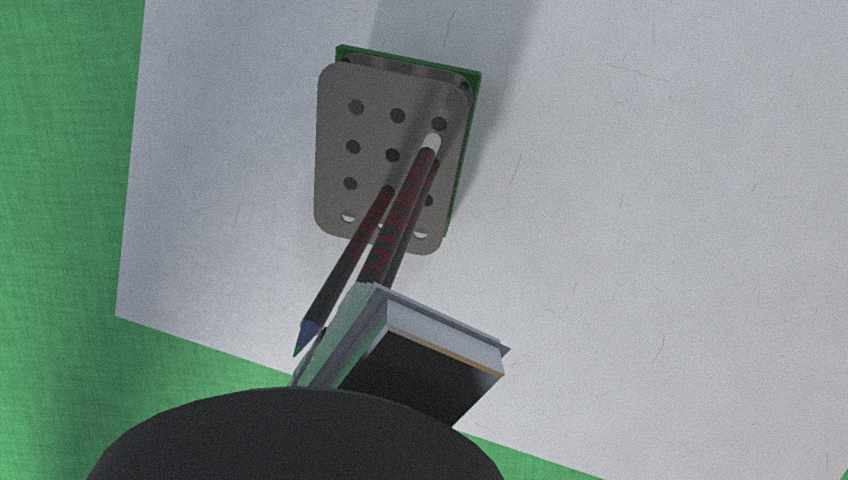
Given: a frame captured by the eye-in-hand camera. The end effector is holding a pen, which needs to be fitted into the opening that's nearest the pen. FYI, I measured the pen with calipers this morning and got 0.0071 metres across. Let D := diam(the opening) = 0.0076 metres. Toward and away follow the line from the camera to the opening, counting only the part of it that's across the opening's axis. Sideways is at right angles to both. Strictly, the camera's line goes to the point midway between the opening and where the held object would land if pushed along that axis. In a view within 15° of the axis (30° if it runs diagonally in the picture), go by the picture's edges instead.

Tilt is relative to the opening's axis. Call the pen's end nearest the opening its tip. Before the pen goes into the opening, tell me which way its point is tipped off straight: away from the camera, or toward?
Toward
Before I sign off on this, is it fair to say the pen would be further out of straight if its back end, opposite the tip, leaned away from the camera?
Yes
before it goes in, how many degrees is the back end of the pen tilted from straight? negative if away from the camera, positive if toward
-7°
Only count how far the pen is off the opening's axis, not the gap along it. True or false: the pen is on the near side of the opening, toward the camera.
False
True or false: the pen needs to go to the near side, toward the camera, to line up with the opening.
True
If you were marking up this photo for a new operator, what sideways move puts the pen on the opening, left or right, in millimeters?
Left, 0.7 mm
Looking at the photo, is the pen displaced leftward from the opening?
No
